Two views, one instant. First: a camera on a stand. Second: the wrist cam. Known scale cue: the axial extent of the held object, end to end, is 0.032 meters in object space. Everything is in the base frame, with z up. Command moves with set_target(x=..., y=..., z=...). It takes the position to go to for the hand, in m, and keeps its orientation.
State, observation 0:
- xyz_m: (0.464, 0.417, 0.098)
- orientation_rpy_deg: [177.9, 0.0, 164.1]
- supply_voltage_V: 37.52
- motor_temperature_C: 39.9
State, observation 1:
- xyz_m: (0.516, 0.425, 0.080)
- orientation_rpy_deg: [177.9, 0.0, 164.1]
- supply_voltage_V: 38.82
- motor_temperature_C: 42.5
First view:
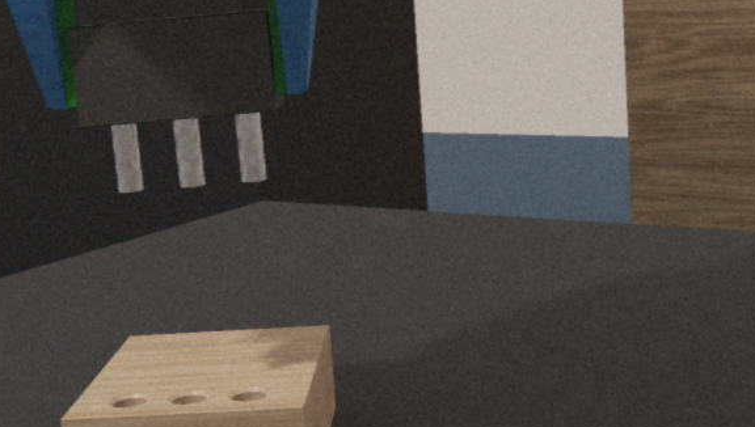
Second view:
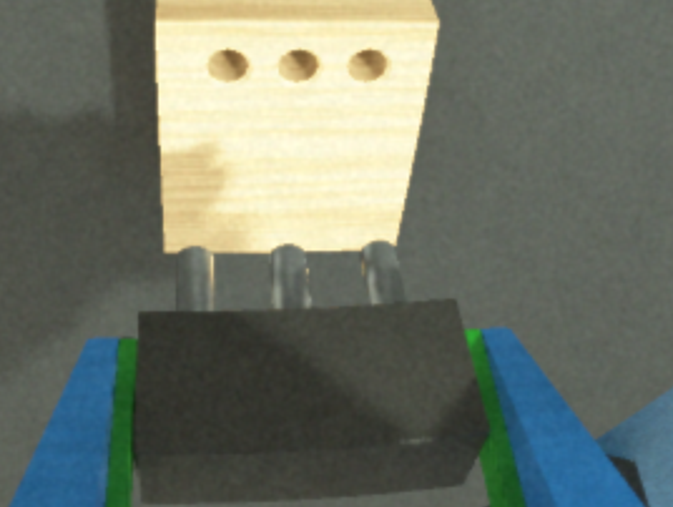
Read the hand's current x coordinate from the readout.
0.516
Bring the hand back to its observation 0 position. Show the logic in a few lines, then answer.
Now at (0.516, 0.425, 0.080)
Move by (-0.052, -0.008, 0.018)
x: 0.516 - 0.052 = 0.464
y: 0.425 - 0.008 = 0.417
z: 0.080 + 0.018 = 0.098
Final answer: set_target(x=0.464, y=0.417, z=0.098)
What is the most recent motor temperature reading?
42.5 C
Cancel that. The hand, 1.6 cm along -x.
set_target(x=0.500, y=0.425, z=0.080)
